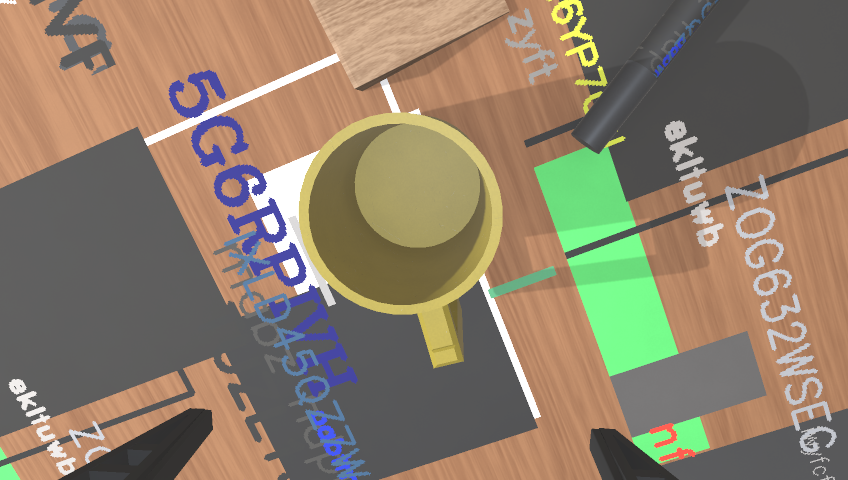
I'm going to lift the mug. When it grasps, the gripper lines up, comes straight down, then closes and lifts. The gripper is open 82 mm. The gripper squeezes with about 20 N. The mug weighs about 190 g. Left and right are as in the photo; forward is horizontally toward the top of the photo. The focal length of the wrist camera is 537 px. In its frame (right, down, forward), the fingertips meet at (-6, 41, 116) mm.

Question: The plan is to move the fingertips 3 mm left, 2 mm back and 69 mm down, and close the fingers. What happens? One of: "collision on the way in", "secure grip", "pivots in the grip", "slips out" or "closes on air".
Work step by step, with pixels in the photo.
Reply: Open fingertips: (292, 314) and (530, 324)
Their height above the table: 93 mm
Way in: clear.
Between the pads: nothing. They close 3 mm short of it.
Answer: closes on air
